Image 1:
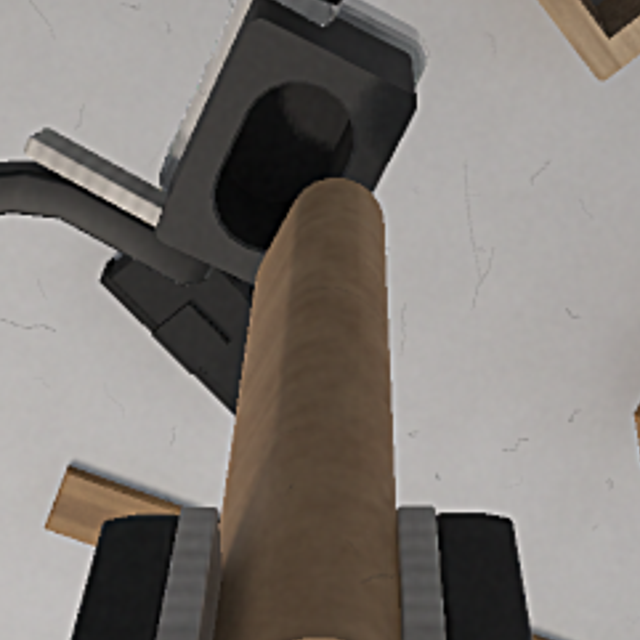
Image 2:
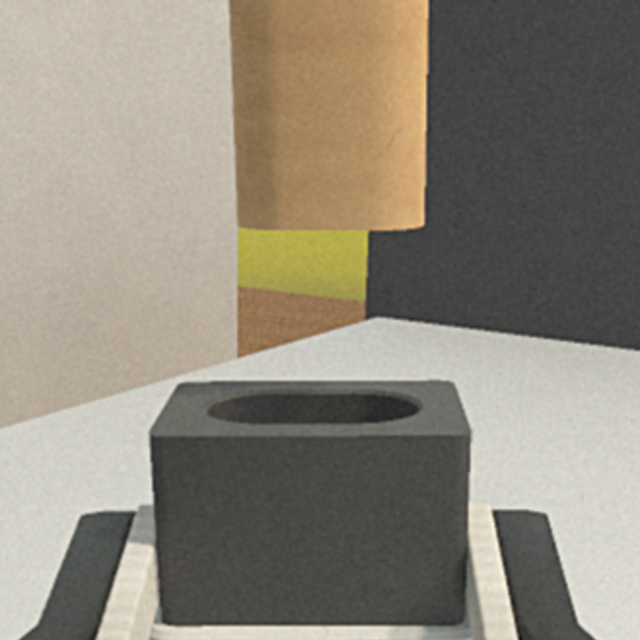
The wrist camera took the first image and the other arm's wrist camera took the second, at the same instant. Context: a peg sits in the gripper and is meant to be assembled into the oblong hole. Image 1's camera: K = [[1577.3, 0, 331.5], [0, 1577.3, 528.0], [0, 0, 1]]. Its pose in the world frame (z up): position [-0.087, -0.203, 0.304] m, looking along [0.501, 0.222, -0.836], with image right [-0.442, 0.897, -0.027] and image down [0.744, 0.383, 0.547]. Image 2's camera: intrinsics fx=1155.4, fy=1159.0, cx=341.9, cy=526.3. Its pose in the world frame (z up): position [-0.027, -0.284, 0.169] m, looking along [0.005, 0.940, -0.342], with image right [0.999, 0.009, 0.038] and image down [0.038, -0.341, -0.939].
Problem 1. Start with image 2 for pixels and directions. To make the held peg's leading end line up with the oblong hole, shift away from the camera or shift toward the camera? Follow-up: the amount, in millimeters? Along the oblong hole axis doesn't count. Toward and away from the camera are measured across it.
Toward, 5.3 mm
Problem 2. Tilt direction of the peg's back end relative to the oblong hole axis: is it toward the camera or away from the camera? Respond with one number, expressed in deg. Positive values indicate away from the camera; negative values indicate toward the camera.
0
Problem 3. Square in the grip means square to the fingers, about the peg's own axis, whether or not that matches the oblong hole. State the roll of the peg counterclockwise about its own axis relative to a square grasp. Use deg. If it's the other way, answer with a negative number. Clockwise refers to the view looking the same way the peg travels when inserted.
-29
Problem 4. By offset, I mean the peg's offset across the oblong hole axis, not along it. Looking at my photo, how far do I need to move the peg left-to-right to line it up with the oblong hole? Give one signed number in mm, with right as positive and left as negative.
-1.7 mm
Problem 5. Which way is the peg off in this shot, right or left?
It's off to the right.
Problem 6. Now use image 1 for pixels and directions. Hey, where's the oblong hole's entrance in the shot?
(283, 169)
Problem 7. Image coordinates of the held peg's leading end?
(319, 254)
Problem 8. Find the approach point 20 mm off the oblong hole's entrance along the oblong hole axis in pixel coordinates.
(275, 236)
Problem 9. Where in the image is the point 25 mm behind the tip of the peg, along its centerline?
(313, 361)
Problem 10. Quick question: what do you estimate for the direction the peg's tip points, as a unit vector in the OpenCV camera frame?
[0.01, -0.51, 0.86]
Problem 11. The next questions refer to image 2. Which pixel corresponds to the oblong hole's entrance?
(313, 405)
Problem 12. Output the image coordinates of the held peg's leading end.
(330, 224)
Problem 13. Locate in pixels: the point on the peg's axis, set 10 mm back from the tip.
(328, 102)
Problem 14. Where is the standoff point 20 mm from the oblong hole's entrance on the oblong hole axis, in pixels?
(309, 166)
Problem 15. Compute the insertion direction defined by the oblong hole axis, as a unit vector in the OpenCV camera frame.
[0.01, 0.94, 0.35]
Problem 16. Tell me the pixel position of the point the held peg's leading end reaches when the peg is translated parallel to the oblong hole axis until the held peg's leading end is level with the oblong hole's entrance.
(331, 391)
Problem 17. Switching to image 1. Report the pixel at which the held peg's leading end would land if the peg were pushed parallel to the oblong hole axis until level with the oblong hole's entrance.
(322, 204)
